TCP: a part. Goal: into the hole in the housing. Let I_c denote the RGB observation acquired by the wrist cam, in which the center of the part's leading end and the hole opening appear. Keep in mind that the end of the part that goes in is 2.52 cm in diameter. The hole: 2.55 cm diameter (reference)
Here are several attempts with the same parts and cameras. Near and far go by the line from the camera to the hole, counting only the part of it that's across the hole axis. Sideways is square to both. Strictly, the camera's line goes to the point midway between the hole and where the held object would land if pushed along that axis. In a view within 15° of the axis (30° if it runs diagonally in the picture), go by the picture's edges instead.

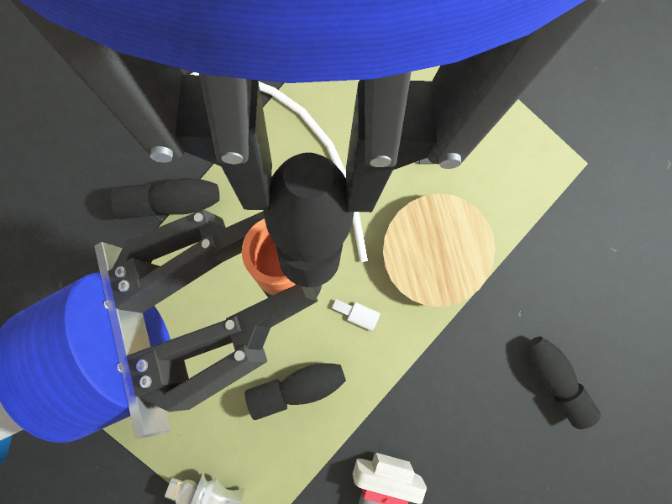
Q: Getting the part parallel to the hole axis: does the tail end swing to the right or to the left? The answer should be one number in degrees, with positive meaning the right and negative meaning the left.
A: -4
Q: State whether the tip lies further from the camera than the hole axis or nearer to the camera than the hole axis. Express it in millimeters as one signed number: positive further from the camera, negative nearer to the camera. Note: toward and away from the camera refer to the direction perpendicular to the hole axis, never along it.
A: -13.8
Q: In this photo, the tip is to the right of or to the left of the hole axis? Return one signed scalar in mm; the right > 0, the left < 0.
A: 11.3
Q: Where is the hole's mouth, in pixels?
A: (277, 249)
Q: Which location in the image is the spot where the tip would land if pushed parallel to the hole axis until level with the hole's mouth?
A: (312, 267)

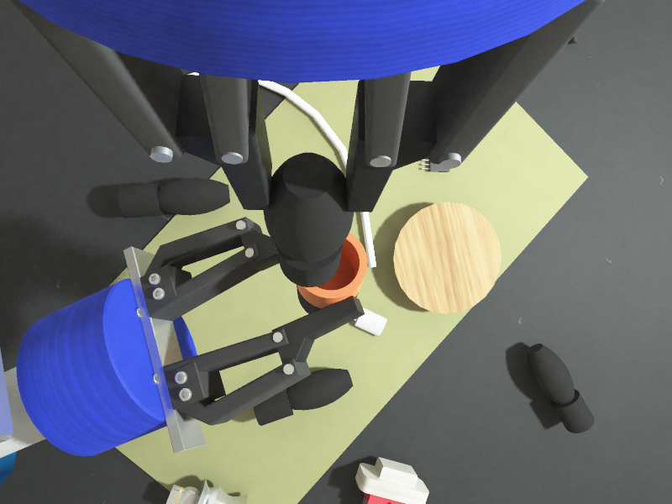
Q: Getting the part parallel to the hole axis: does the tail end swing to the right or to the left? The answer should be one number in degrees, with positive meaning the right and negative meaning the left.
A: 0
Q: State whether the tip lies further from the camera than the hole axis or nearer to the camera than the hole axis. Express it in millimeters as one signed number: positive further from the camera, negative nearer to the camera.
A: -2.6
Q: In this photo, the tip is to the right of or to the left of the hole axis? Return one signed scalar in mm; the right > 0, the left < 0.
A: -9.1
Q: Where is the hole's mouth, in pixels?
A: (330, 262)
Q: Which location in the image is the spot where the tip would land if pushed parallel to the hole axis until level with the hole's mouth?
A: (309, 266)
